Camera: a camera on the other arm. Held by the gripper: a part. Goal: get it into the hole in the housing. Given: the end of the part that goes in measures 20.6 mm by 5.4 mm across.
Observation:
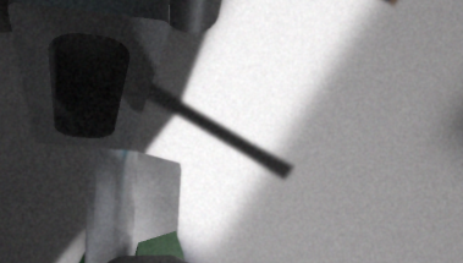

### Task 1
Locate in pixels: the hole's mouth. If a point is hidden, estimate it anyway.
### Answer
[86, 97]
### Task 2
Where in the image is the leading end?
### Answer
[142, 157]
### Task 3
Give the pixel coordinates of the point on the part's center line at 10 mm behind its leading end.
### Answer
[138, 238]
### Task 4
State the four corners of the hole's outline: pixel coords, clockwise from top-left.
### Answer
[46, 29], [134, 39], [112, 139], [55, 135]
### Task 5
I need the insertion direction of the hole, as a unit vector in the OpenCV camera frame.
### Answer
[-0.02, -0.97, 0.24]
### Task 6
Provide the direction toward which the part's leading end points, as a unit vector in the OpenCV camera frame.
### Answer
[0.06, -1.00, -0.08]
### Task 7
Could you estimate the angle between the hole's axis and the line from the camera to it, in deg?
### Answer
60
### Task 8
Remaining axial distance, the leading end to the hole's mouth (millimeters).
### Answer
7.2 mm
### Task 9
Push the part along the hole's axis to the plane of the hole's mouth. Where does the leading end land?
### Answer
[142, 103]
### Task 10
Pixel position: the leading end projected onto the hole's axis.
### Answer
[85, 152]
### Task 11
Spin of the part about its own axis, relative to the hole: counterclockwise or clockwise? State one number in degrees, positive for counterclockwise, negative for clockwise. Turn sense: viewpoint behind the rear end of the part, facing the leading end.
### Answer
29
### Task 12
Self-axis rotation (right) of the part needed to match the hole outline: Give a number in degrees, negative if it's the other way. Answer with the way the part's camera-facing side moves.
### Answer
29
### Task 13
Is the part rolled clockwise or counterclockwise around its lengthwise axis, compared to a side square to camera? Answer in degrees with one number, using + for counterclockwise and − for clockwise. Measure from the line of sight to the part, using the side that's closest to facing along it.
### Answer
20
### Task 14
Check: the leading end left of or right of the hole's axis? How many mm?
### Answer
6.8 mm right
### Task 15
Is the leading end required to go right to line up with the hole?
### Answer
no
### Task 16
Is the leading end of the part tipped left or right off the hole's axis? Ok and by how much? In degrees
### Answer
2 deg right
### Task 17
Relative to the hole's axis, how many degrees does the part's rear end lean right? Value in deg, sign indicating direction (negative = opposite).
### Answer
-2
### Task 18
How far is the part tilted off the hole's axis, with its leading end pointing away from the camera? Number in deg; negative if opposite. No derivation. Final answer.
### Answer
-19
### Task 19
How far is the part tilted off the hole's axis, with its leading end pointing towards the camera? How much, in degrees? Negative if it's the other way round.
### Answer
19
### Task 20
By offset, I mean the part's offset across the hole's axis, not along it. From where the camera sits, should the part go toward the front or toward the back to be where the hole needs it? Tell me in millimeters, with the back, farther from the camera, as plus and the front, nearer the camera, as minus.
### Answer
-1.1 mm
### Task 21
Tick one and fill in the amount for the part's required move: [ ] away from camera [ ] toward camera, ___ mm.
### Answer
Toward camera, 1.1 mm
